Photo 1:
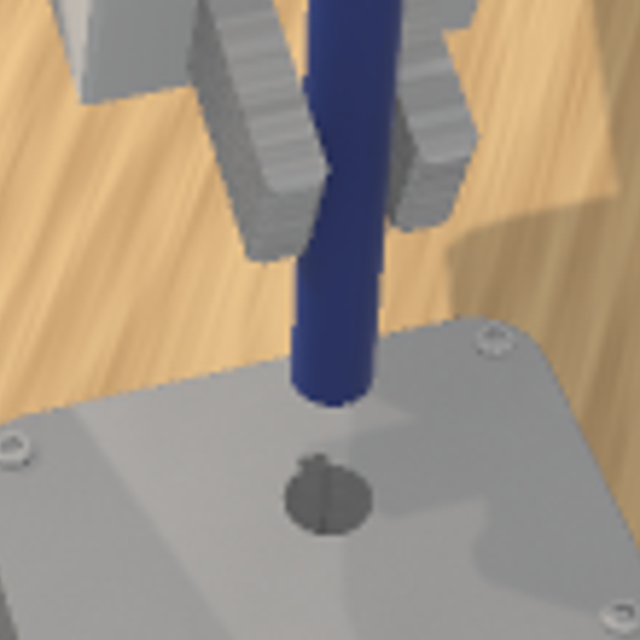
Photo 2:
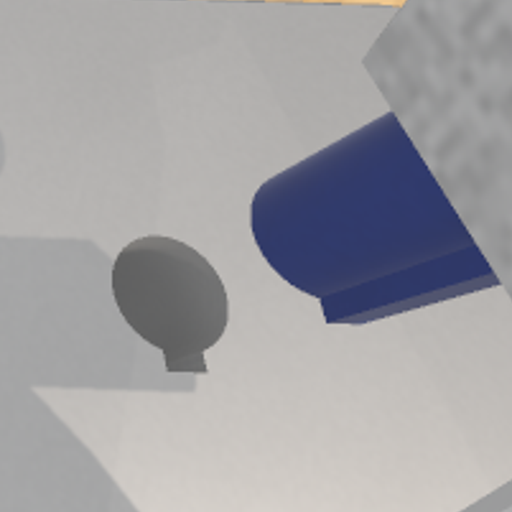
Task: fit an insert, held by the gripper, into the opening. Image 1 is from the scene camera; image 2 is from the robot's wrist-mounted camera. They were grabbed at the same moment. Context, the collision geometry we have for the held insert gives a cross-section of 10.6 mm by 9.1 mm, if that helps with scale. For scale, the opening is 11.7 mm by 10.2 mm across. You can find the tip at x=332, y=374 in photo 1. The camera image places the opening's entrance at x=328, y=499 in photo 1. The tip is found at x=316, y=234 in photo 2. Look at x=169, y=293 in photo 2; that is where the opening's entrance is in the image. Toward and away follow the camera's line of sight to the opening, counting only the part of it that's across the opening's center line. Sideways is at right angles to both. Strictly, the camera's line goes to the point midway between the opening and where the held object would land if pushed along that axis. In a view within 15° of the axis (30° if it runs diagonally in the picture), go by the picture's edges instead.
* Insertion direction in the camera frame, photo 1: [0.00, 0.65, 0.76]
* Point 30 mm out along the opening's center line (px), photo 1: x=338, y=330
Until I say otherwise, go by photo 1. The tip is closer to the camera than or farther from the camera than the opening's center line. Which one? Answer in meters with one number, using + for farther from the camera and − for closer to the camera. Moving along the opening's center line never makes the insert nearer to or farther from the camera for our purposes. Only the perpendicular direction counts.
0.000
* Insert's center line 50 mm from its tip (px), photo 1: x=353, y=42
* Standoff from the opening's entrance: 0.022 m
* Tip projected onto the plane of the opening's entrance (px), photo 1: x=324, y=498
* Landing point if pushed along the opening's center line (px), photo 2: x=174, y=296
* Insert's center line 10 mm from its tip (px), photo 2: x=406, y=195
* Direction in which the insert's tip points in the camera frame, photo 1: [0.00, 0.65, 0.76]
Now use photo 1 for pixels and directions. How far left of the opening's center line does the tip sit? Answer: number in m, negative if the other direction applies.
0.000
